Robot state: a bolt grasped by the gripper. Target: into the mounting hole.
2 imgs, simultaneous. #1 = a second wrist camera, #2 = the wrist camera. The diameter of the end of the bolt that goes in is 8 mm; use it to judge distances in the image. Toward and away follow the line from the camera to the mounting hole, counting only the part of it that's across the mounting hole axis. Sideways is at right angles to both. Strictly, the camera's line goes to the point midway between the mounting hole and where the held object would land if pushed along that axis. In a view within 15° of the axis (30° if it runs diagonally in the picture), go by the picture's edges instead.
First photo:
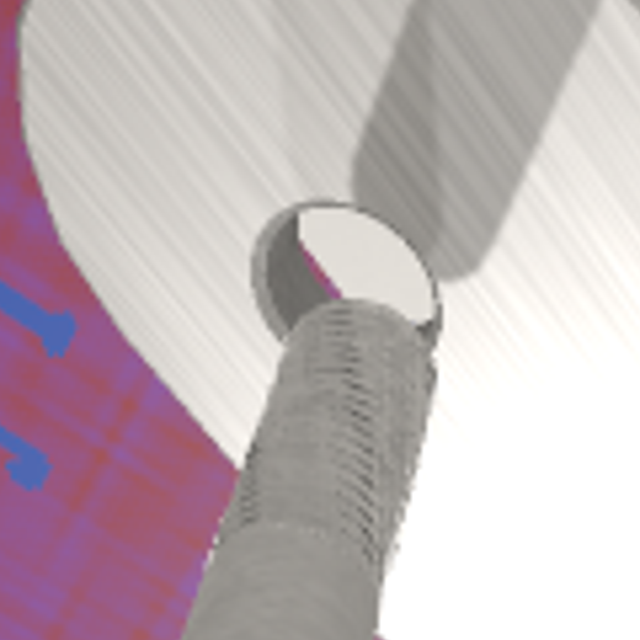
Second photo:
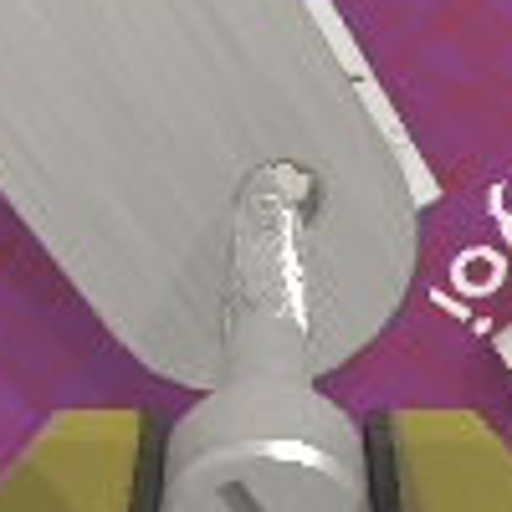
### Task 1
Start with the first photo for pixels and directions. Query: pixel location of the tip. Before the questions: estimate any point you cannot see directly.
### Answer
(362, 366)

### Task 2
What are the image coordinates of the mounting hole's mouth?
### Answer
(346, 296)

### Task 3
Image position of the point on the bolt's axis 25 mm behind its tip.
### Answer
(286, 620)

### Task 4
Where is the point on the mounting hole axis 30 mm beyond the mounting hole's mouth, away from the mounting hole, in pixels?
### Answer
(139, 590)

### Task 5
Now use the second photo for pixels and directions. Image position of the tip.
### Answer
(265, 225)

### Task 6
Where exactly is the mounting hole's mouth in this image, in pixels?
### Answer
(280, 204)

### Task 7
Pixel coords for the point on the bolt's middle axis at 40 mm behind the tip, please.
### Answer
(265, 470)

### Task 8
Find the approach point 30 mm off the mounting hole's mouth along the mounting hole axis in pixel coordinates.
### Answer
(342, 351)

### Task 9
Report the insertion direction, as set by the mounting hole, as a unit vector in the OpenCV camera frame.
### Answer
[-0.17, -0.41, 0.89]

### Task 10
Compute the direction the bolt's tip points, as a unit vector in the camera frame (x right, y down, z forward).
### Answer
[0.00, -0.43, 0.90]

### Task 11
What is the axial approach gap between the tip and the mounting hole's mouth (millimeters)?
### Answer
6.4 mm

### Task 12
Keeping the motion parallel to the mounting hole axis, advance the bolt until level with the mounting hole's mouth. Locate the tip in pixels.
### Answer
(255, 199)

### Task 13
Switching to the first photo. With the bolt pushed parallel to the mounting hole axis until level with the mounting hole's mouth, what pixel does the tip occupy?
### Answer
(398, 312)

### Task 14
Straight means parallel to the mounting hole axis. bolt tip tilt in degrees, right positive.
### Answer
-7.1

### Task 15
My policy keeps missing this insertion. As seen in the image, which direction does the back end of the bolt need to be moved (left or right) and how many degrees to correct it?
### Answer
Left, 7.1 degrees

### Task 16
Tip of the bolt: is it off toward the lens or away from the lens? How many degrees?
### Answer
Away from the lens, 7.0°

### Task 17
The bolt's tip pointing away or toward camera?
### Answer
away

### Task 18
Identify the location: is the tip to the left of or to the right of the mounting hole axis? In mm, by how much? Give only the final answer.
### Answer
right, 2.6 mm

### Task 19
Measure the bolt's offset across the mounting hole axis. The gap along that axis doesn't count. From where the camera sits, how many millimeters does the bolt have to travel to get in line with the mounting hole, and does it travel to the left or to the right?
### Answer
2.6 mm, to the left

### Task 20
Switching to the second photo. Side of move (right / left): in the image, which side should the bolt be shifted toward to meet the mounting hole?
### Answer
Right
